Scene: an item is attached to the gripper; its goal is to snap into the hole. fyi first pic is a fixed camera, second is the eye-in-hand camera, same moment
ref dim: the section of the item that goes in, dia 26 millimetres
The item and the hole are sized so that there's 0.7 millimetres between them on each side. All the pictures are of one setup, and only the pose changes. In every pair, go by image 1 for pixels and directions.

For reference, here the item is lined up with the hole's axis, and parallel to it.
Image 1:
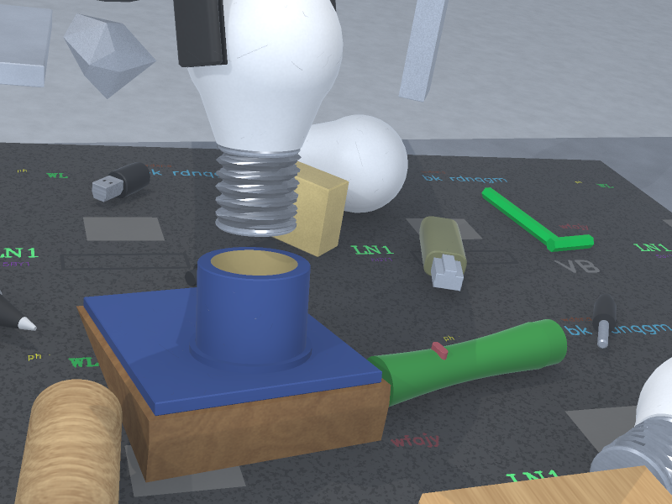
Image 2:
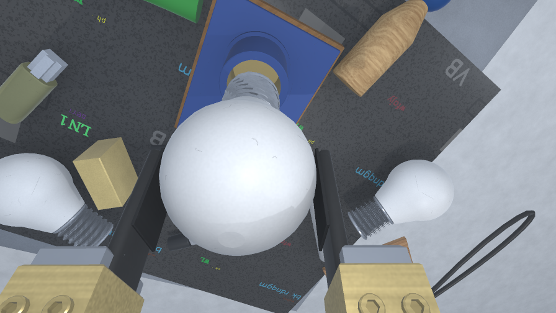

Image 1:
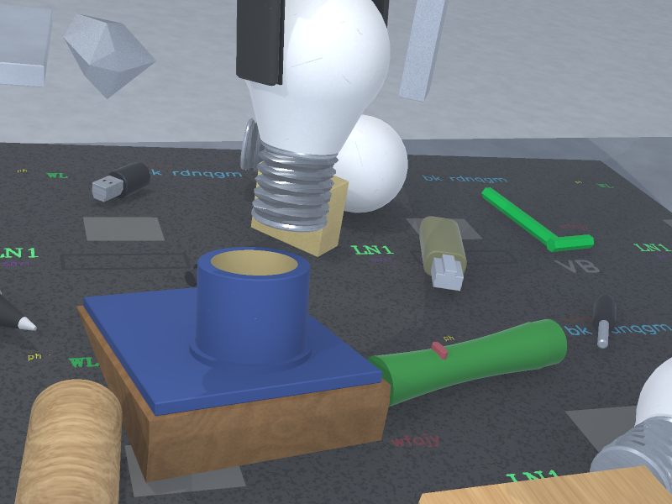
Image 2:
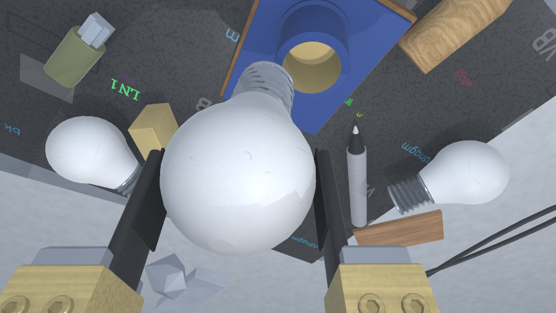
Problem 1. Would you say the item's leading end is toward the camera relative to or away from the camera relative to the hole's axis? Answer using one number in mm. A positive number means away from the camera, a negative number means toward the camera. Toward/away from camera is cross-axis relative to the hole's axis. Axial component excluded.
17.0
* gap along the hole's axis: 9.9 mm

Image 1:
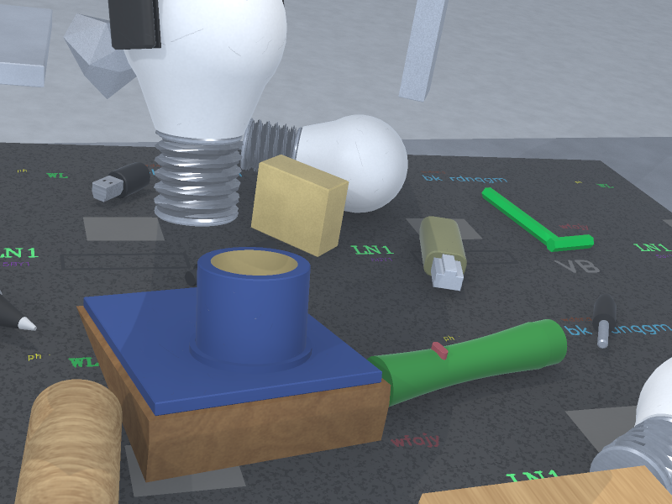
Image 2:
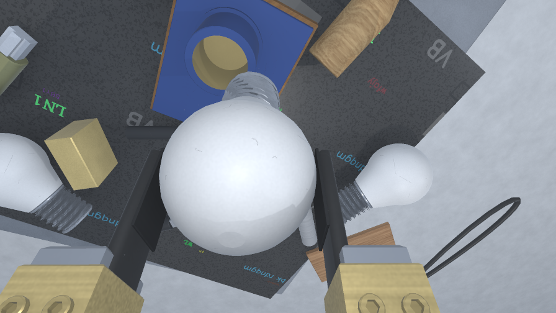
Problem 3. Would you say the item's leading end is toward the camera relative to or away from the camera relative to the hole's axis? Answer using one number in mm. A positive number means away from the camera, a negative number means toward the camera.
-5.6
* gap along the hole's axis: 16.0 mm

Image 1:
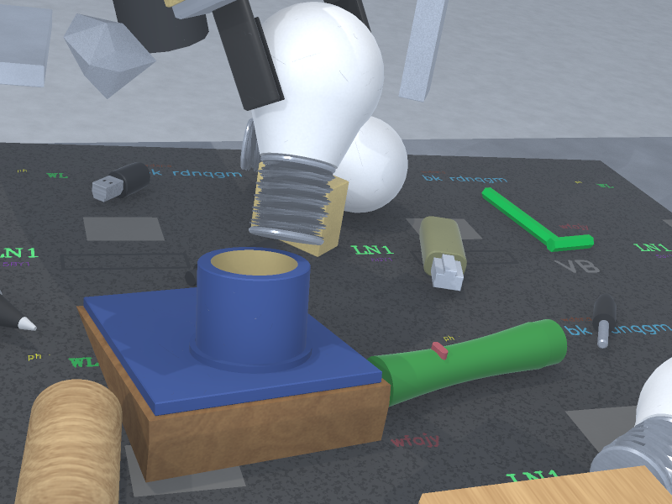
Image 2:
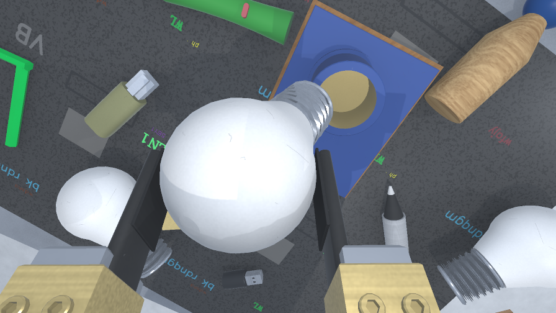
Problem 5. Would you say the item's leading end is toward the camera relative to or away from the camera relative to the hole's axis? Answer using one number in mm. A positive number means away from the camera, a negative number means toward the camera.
14.4
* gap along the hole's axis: 4.1 mm

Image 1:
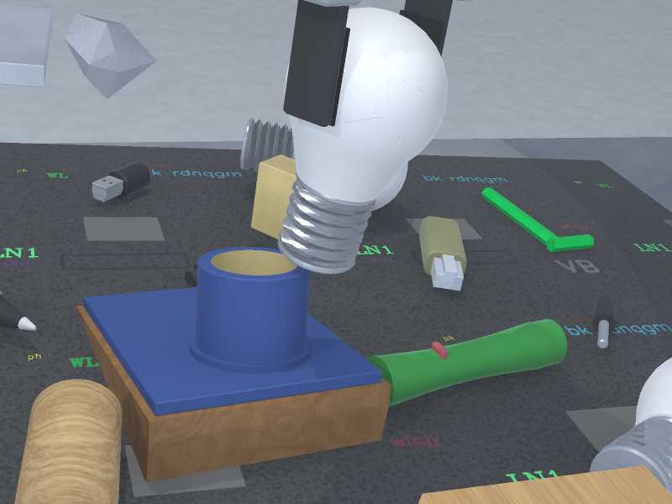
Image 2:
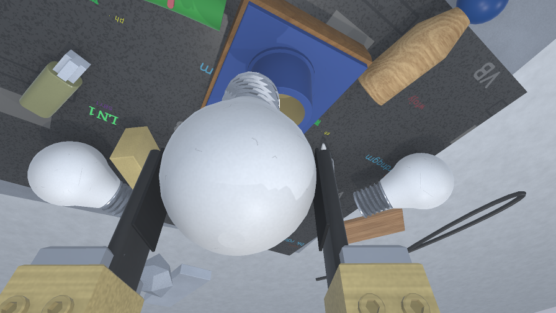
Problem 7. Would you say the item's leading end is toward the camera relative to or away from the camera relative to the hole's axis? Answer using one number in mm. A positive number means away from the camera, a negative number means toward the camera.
0.8
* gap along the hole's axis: 3.7 mm
